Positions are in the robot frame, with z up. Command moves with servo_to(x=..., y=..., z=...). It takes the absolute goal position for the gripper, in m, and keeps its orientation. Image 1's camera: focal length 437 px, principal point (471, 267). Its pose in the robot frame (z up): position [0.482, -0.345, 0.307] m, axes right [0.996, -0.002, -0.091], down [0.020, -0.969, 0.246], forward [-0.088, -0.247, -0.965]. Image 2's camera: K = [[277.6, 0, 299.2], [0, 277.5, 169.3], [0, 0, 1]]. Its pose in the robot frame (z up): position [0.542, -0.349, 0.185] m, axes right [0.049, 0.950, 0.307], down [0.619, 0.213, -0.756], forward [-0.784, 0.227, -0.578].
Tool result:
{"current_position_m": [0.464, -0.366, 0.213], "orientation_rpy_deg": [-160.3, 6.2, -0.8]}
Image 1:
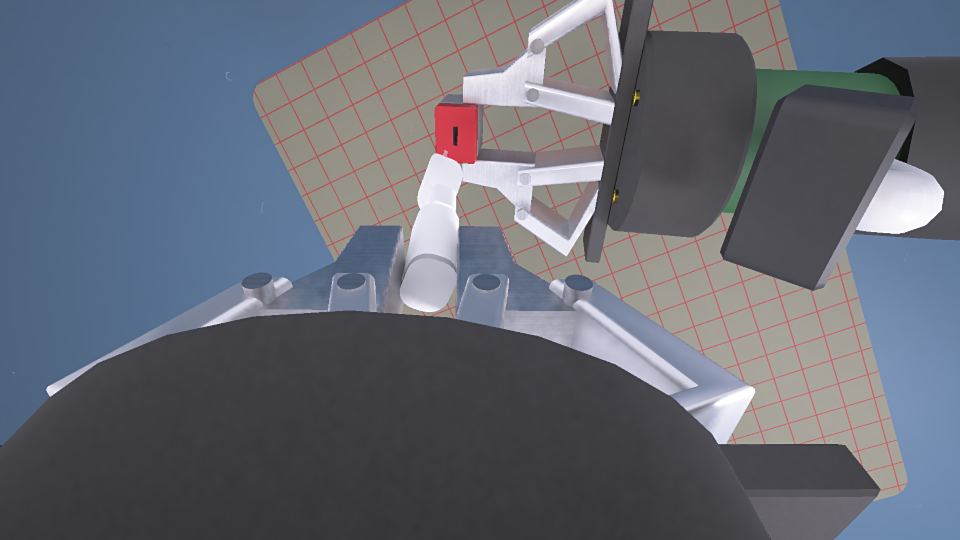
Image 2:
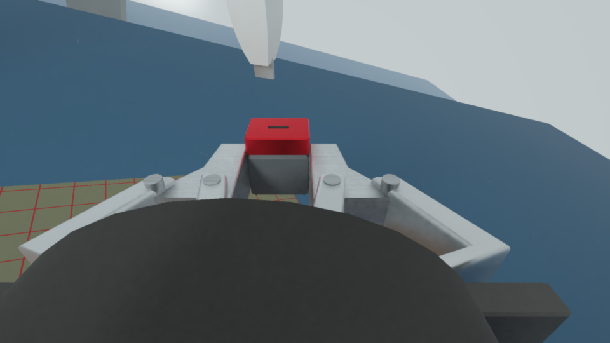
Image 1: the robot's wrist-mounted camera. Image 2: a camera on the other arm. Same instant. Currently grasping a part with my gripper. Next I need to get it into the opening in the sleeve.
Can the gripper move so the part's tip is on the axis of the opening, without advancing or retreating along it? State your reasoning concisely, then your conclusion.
Now at [0.464, -0.366, 0.213]
Move by [0.002, 0.003, 0.001]
x: 0.464 + 0.002 = 0.466
y: -0.366 + 0.003 = -0.363
z: 0.213 + 0.001 = 0.214
Answer: servo_to(x=0.466, y=-0.363, z=0.214)

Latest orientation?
[-160.3, 6.2, -0.8]
